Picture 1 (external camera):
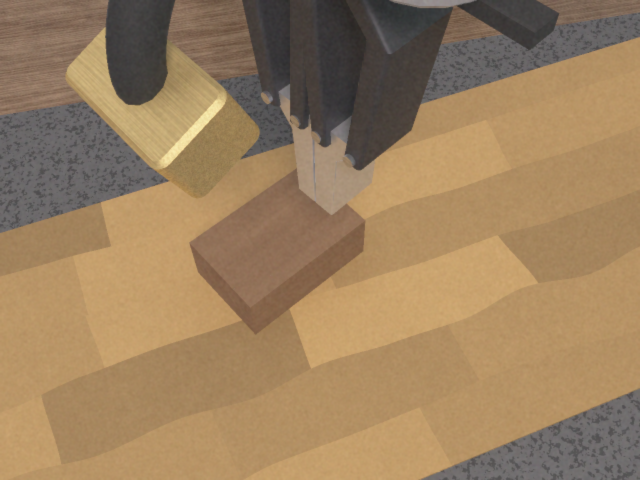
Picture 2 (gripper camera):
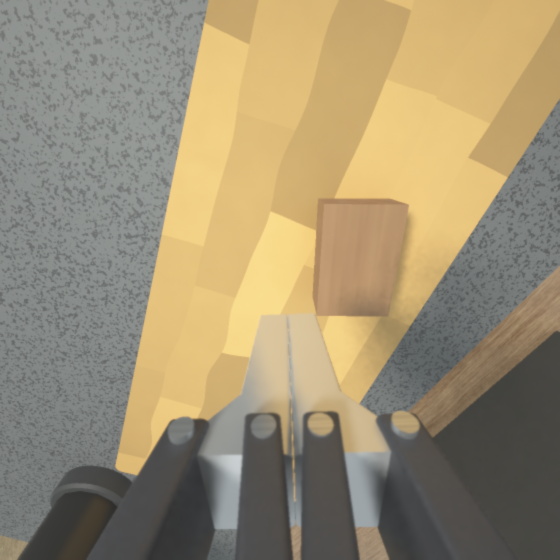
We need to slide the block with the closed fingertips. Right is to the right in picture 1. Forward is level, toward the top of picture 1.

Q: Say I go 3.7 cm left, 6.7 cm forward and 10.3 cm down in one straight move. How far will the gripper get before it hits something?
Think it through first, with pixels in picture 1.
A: Path of the gripper's tip: (335, 185) to (268, 201)
Height above the table: 12.2 cm to 1.9 cm
After 11.5 cm, a finger hits the block at (258, 212).
Answer: About 11.5 cm
